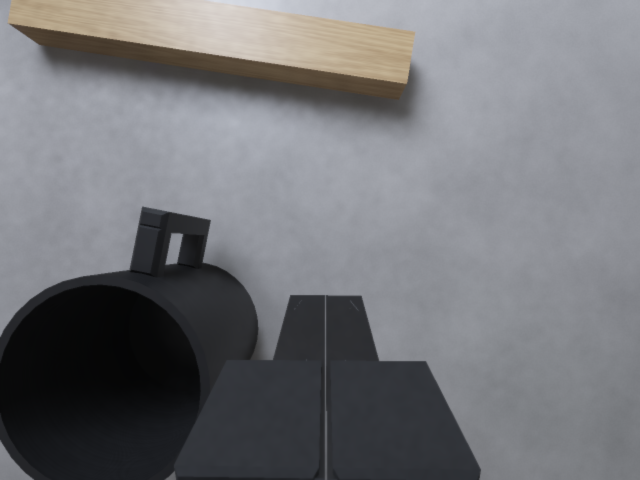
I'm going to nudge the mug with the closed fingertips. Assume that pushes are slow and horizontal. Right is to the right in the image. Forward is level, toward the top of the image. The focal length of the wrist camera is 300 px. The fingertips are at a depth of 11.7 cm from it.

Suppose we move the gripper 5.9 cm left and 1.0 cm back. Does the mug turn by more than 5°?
No.

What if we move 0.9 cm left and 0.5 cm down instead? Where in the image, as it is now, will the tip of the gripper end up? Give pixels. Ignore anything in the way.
[303, 314]

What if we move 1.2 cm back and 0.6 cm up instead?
[325, 353]

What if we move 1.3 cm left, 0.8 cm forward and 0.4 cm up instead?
[291, 298]

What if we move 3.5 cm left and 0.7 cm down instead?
[242, 312]

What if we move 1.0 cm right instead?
[351, 317]

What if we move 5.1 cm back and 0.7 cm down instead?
[325, 438]
